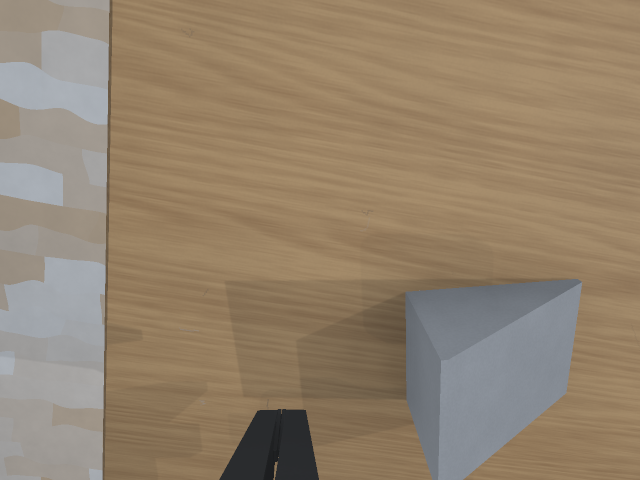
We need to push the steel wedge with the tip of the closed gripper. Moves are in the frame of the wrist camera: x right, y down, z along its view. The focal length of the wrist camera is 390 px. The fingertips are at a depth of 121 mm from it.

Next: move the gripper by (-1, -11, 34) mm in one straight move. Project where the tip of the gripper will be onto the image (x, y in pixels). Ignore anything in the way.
(288, 348)

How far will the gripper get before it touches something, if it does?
All the way
